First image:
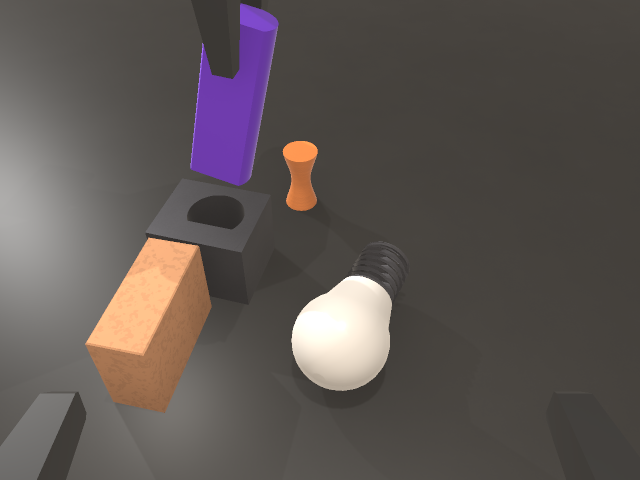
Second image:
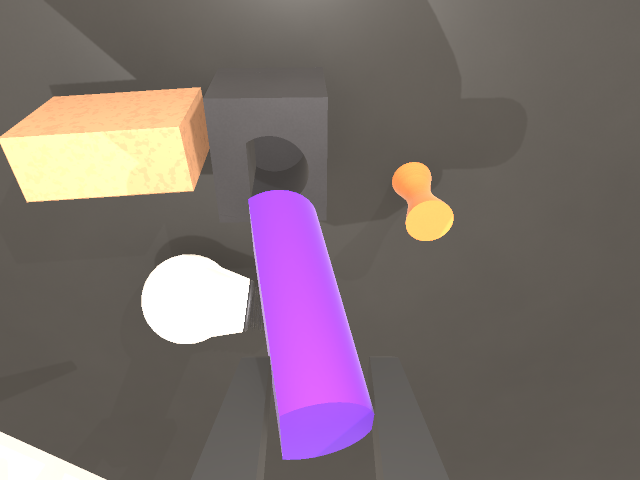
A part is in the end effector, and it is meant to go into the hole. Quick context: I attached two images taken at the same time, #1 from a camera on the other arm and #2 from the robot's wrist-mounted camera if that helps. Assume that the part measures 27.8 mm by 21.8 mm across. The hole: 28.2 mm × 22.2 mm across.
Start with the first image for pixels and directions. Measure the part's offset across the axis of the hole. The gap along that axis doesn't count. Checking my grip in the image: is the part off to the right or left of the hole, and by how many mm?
Right, 6 mm
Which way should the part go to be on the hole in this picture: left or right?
left
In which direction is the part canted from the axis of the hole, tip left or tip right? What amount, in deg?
Left, 14 degrees
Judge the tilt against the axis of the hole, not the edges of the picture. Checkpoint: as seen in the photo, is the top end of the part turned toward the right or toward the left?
right
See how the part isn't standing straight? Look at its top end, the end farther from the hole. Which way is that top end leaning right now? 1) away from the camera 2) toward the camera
1
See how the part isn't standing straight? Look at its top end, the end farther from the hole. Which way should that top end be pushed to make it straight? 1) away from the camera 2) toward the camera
2
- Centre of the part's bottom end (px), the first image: [221, 169]
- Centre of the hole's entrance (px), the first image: [215, 214]
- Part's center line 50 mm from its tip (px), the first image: [235, 66]
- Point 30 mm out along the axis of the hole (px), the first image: [207, 165]
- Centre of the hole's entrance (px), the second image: [270, 172]
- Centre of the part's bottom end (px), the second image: [275, 223]
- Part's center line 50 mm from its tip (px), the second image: [300, 354]
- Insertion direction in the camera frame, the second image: [-0.04, -0.56, 0.83]
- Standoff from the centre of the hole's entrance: 27 mm
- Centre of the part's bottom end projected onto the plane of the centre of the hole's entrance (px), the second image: [277, 185]
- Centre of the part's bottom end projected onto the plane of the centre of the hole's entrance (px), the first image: [227, 212]
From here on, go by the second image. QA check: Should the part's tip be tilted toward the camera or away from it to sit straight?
The tip should be tilted 10° away from the camera.
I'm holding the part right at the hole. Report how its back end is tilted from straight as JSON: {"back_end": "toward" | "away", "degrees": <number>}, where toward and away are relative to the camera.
{"back_end": "away", "degrees": 10}
